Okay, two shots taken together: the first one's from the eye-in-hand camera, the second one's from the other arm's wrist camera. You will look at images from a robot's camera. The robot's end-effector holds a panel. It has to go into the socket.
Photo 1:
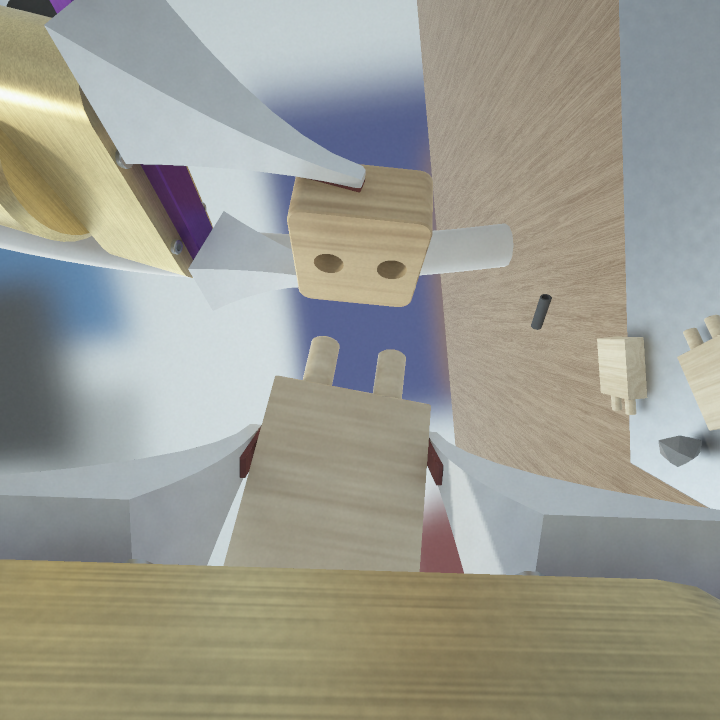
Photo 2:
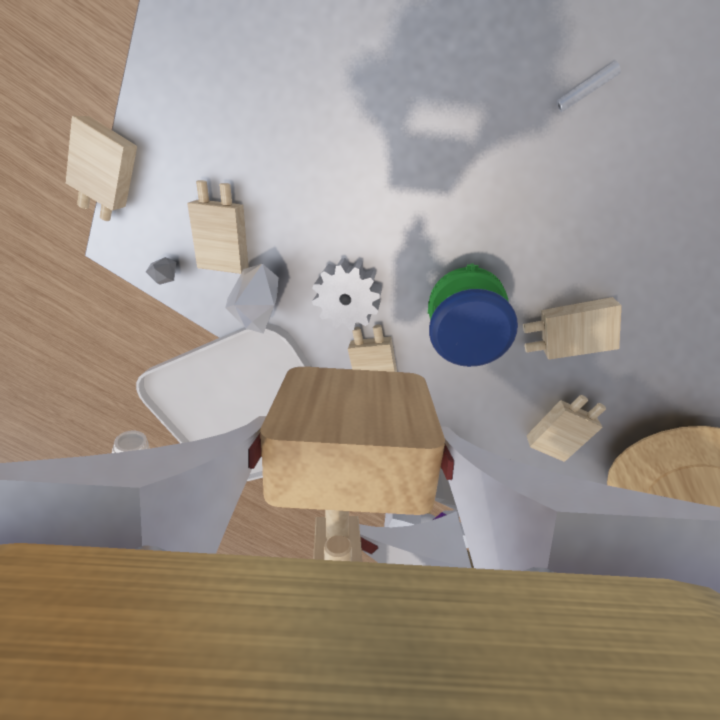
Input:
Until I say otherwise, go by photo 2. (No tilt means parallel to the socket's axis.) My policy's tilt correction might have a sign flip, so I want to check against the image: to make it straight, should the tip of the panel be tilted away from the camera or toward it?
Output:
The tip should be tilted toward the camera.
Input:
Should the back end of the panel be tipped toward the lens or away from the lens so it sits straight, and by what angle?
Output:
Away from the lens, 4°
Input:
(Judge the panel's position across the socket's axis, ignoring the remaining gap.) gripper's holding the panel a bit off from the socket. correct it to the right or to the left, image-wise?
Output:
to the right
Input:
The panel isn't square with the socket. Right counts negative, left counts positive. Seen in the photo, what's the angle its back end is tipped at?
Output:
-2°
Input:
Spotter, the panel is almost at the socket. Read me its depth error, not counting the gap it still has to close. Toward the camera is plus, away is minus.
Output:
-2.0 mm
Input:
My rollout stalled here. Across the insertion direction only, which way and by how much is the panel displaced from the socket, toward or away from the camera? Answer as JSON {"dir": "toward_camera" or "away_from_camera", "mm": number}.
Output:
{"dir": "away_from_camera", "mm": 2.0}
